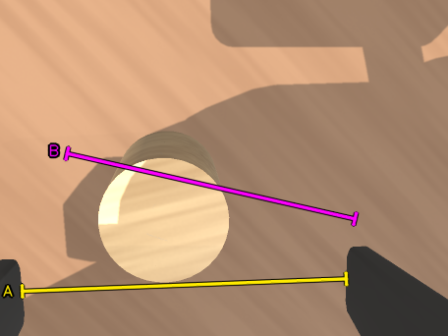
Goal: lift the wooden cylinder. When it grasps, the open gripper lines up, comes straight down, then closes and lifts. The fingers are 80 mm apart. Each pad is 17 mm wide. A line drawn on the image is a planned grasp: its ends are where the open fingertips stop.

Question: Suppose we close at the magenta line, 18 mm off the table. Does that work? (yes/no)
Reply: yes
